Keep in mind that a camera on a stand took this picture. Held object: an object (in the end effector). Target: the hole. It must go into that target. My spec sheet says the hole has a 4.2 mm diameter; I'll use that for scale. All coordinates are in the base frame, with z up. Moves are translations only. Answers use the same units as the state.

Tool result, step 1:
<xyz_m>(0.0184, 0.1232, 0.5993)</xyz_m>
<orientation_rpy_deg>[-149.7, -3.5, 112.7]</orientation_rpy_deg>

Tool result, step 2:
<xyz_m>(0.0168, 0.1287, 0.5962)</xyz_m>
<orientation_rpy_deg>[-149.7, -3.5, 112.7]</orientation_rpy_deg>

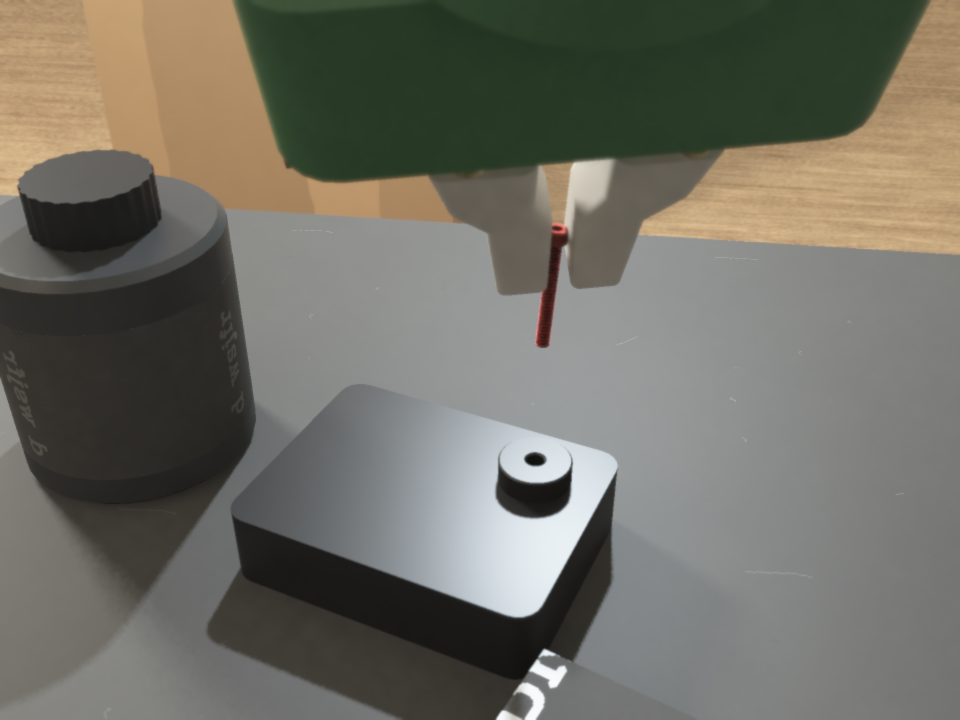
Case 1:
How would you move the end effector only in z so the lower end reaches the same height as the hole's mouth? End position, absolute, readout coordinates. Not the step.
(0.0168, 0.1287, 0.5624)
